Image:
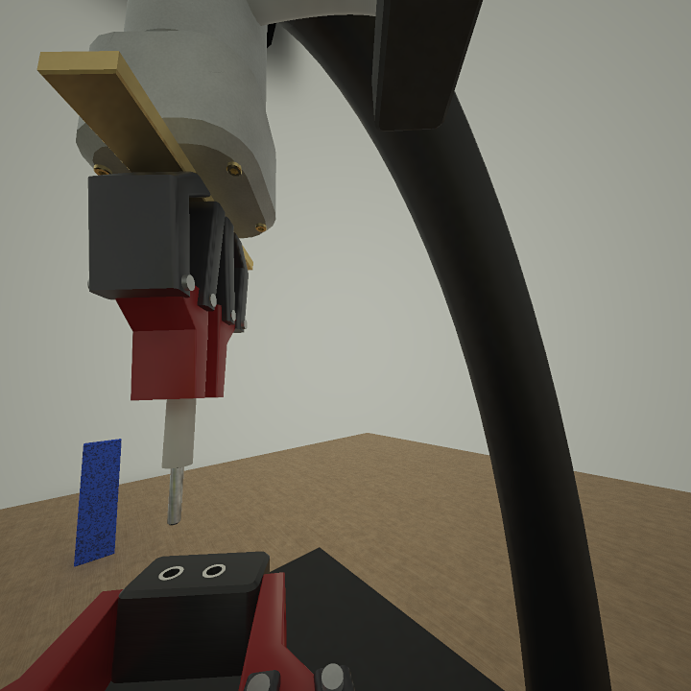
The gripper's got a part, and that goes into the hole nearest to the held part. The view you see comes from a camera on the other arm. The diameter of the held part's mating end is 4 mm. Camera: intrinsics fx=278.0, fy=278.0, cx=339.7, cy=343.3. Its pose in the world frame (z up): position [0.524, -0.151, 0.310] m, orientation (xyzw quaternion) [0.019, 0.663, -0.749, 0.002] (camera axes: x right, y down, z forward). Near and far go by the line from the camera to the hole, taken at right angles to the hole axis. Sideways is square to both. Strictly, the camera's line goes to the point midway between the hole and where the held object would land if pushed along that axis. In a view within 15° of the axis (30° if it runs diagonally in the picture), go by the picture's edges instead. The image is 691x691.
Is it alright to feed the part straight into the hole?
Yes. It's lined up and straight, so guide it straight in.

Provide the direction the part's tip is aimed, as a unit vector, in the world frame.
[0.00, 0.05, -1.00]

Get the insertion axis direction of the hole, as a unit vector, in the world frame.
[0.00, 0.05, -1.00]

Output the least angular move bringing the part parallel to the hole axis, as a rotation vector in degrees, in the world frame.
[0, 0, 0]

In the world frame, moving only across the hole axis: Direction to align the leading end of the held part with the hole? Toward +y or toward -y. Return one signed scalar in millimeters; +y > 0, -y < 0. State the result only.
-0.1

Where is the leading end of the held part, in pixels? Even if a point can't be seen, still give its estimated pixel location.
(173, 523)

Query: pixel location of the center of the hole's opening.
(171, 573)

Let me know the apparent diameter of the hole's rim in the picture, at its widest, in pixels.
18 px

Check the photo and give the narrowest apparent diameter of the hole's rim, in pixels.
7 px

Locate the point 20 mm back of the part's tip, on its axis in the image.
(178, 458)

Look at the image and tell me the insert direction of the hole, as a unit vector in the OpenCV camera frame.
[0.03, 0.98, -0.17]

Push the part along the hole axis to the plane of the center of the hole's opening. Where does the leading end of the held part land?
(170, 573)

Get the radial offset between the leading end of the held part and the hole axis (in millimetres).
0.1 mm
